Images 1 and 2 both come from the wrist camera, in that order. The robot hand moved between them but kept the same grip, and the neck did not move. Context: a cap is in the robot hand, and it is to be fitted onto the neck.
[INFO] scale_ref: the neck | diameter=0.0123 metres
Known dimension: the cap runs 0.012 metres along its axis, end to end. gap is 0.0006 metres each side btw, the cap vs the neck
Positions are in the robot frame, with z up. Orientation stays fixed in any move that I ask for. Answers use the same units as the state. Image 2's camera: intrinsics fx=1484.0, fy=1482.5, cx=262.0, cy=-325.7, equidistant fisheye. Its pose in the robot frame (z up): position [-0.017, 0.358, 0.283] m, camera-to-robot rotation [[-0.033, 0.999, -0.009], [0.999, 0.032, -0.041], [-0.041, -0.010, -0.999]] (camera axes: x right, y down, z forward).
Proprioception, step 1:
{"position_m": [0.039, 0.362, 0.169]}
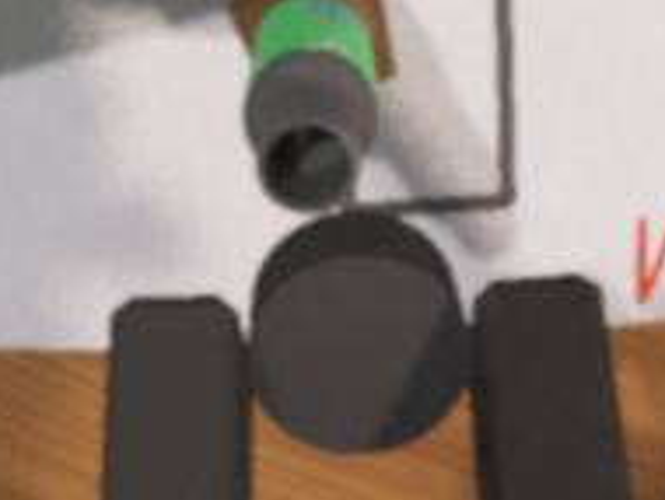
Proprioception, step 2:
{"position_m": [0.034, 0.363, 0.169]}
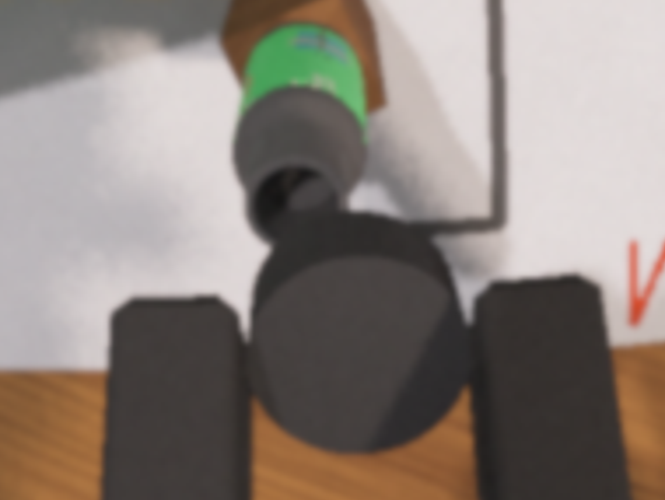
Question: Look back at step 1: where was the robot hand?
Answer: [0.039, 0.362, 0.169]
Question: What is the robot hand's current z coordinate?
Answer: 0.169 m
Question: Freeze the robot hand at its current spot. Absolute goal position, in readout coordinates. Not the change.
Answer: [0.034, 0.363, 0.169]
